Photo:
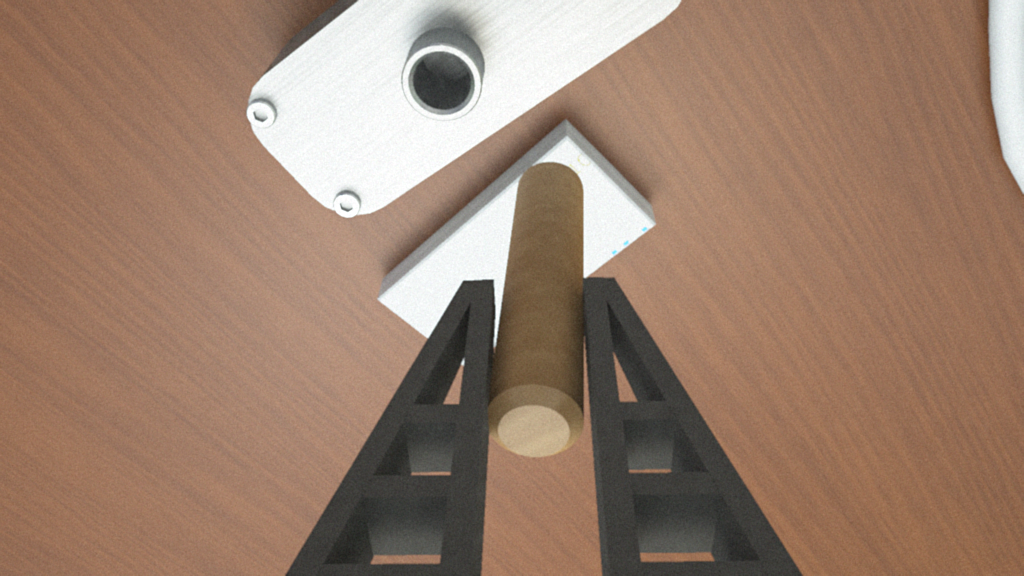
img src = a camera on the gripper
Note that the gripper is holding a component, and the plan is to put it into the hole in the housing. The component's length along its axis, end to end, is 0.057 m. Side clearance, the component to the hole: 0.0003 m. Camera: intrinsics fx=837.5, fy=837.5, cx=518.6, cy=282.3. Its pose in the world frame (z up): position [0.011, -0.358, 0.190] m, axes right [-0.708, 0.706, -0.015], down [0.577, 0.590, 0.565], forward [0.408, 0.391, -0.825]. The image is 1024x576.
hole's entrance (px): [441, 83]
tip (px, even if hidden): [550, 187]
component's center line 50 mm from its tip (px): [536, 389]
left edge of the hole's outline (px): [412, 80]
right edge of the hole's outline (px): [470, 87]
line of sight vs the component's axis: 28 deg
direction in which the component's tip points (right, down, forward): [0.06, -0.57, 0.82]
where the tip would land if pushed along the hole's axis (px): [548, 108]

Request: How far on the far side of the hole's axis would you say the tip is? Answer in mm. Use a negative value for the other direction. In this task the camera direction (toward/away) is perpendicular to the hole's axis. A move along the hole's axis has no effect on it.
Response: 2.7

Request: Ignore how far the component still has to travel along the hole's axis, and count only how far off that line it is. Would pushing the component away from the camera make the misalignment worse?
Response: Yes

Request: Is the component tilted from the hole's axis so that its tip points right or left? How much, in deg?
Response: right, 3 deg

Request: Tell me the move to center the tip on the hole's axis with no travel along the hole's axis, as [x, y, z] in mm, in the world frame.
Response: [11.2, -18.3, 0.0]

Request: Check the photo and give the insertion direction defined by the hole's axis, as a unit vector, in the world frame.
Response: [0.00, 0.00, -1.00]

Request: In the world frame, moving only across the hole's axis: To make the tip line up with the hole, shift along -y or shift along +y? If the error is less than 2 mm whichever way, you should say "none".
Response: -y

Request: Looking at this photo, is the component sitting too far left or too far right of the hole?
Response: It's sitting too far right.

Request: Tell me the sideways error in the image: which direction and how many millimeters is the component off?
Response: Right, 21.3 mm
